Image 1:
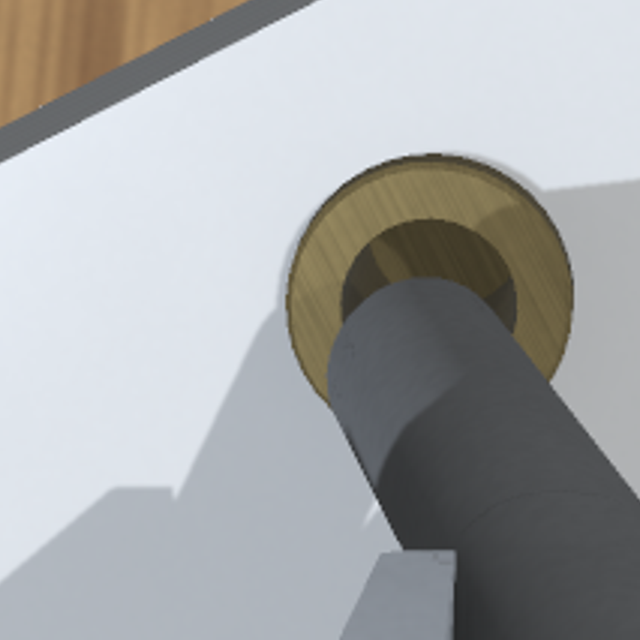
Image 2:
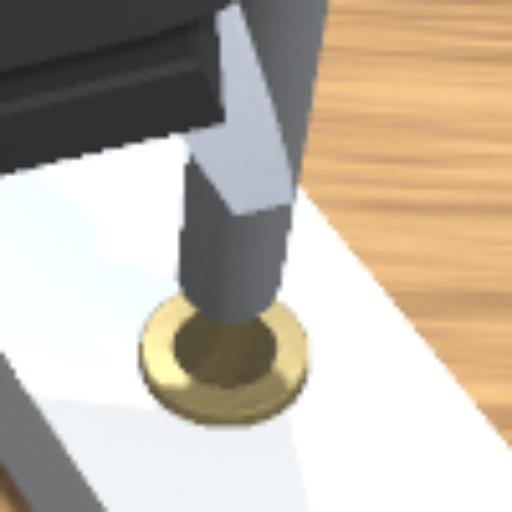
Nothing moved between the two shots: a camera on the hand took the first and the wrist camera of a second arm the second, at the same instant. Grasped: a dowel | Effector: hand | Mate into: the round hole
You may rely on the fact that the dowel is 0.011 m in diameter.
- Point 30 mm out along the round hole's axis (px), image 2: [236, 153]
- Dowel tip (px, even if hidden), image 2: [229, 279]
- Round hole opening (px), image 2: [225, 346]
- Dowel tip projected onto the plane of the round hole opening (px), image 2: [225, 345]
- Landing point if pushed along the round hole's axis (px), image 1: [427, 306]
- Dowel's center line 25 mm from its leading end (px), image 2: [242, 169]
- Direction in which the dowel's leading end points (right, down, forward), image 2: [-0.01, 0.47, 0.88]
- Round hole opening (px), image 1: [428, 306]
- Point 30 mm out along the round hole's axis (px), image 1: [387, 484]
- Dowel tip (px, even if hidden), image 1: [414, 362]
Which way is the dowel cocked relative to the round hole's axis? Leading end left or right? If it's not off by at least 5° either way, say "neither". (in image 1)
Left
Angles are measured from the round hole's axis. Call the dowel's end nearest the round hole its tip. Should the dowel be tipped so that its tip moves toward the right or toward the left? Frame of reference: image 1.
Its tip should move toward the right.
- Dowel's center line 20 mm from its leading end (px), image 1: [491, 485]
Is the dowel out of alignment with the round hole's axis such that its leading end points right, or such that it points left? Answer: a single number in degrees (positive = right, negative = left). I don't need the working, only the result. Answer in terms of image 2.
-1
